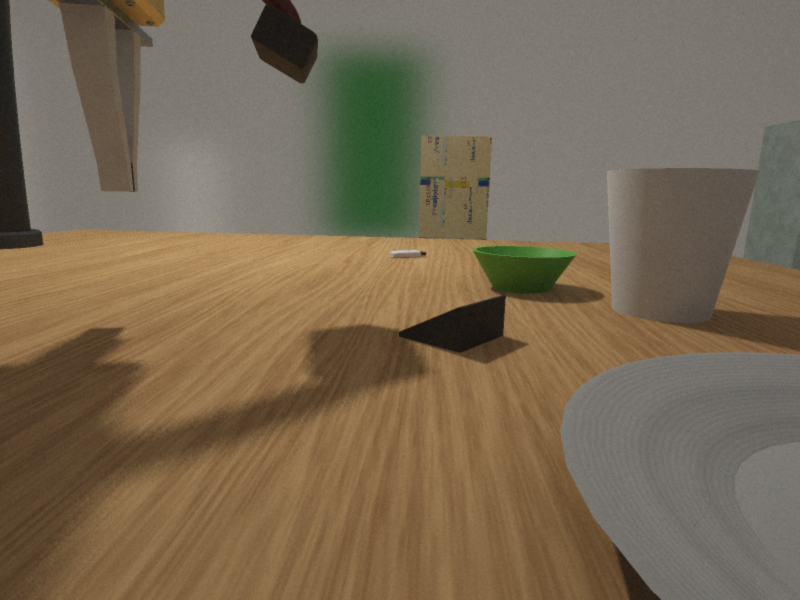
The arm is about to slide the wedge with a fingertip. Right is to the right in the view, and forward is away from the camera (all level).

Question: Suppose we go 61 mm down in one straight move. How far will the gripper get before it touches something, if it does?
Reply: All the way
